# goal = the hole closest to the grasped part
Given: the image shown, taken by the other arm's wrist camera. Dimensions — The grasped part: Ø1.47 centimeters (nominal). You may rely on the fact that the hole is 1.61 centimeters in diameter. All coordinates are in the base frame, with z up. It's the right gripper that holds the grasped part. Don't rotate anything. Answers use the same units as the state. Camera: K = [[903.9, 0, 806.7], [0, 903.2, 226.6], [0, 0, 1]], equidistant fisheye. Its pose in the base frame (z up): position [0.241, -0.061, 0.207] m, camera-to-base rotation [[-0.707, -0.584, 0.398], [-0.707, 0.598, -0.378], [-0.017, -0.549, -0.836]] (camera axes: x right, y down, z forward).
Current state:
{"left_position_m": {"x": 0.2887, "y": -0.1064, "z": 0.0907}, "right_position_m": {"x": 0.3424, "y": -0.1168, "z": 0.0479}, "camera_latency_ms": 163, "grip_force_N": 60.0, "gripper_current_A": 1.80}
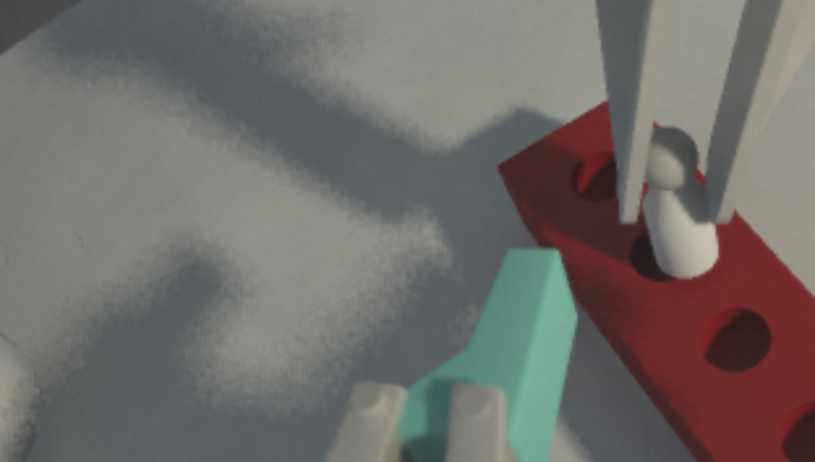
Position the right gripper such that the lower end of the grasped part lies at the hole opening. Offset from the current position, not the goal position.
{"x": 0.0058, "y": 0.0029, "z": -0.0024}
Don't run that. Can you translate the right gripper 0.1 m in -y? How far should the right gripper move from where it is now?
{"x": 0.0000, "y": -0.1000, "z": 0.0000}
